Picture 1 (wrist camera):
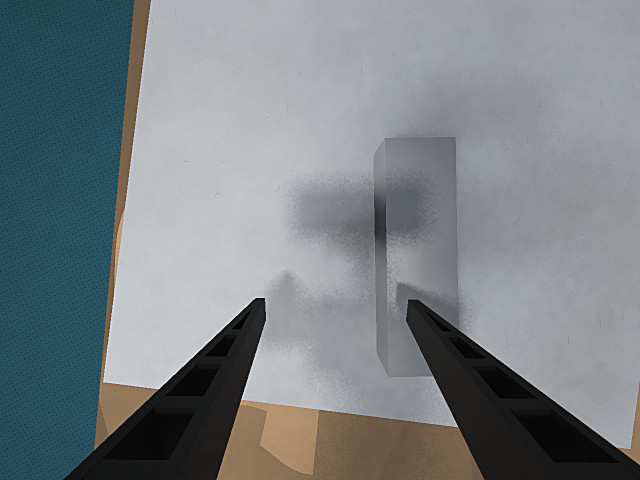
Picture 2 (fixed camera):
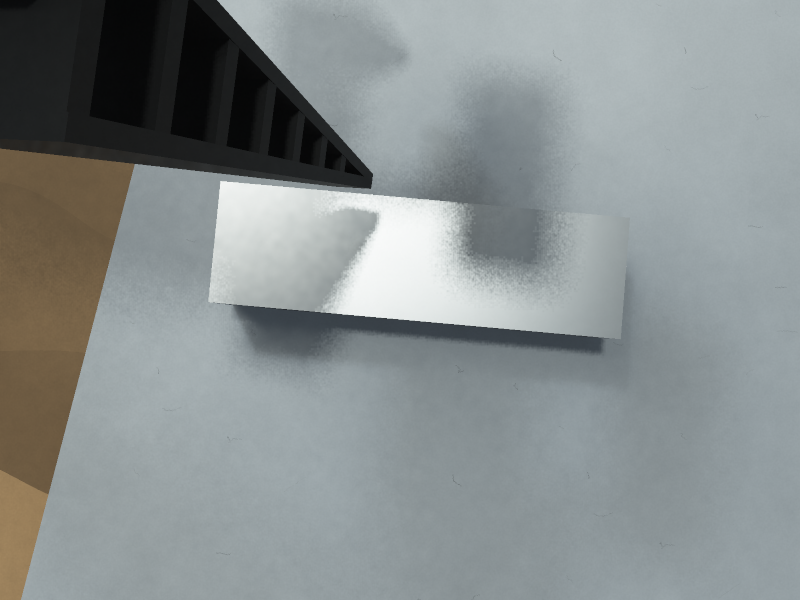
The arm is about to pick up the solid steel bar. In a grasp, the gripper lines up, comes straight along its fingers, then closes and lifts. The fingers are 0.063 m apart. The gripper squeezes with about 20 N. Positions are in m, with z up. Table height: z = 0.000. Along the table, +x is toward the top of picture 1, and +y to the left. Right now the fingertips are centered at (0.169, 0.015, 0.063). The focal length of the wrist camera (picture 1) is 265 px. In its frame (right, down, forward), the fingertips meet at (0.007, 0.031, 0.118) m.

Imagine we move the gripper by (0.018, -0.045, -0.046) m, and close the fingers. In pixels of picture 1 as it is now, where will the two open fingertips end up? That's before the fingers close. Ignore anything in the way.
(353, 259) and (455, 260)

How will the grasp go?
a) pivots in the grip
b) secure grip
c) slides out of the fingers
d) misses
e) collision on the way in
b
